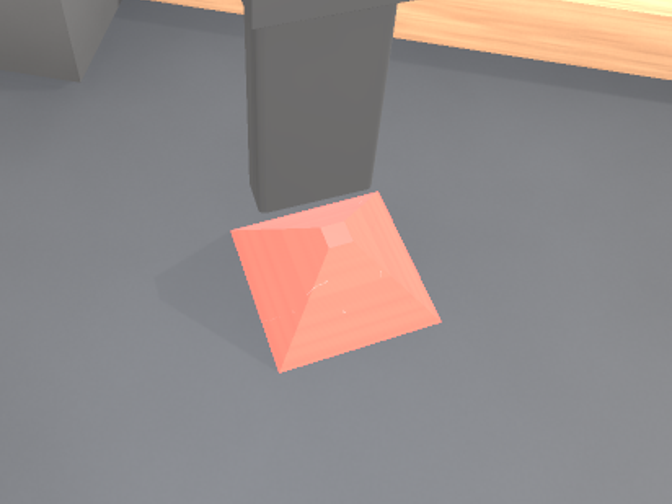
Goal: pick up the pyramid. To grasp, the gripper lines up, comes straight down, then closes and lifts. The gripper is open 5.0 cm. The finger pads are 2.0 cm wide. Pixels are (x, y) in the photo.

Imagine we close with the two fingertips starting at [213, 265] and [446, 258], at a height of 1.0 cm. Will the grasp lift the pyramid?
No.
